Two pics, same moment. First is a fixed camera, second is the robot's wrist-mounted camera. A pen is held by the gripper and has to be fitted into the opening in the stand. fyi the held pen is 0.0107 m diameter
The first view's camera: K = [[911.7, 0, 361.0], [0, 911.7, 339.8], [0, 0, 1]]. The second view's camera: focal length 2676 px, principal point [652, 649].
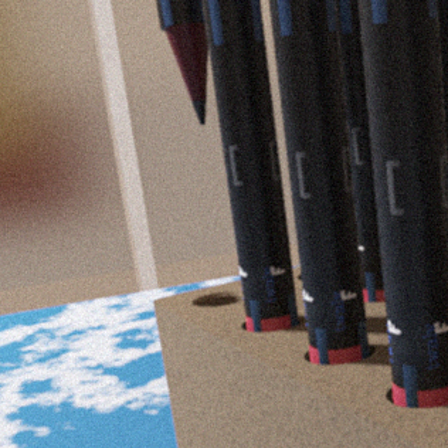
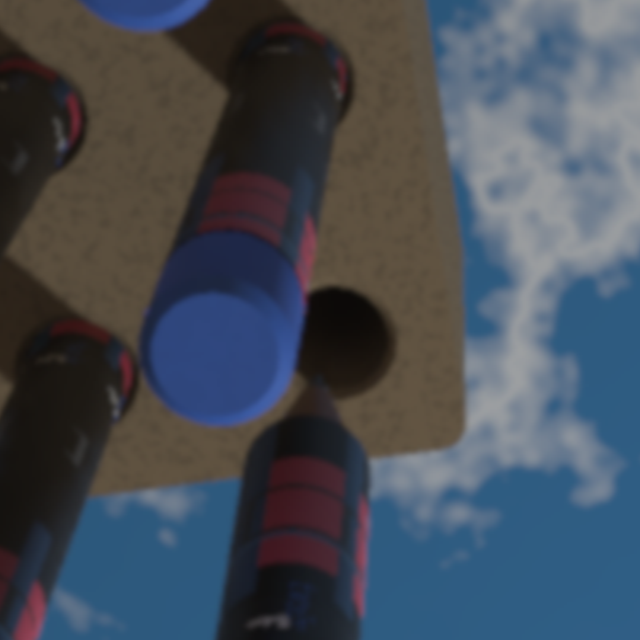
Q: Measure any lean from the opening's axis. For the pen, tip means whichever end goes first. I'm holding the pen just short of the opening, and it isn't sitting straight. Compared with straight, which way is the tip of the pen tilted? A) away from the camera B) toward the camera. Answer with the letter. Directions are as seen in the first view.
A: B
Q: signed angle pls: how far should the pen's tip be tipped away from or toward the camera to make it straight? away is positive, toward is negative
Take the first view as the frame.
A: +6°
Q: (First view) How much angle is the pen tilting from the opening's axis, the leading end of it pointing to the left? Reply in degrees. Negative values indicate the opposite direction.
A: -1
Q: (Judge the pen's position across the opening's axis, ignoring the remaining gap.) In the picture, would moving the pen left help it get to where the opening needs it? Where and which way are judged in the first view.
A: Yes
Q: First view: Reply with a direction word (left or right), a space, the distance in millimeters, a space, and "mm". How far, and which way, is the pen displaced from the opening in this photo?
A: right 1.6 mm
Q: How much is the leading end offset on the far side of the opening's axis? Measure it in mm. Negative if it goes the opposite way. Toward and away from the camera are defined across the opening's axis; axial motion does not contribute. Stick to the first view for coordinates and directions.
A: -7.6
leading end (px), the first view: [203, 125]
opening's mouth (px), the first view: [220, 298]
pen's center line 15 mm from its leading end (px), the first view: [190, 50]
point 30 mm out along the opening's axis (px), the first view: [201, 167]
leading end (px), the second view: [317, 380]
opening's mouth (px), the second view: [334, 340]
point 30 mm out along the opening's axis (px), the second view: [322, 430]
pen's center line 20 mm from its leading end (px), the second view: [306, 474]
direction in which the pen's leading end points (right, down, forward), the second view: [-0.07, -0.48, 0.88]
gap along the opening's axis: 39.5 mm
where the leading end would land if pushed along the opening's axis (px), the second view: [334, 267]
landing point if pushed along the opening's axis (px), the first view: [229, 306]
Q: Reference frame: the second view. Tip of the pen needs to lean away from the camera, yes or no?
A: Yes
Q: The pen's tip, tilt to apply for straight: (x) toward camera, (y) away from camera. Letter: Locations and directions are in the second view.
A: y
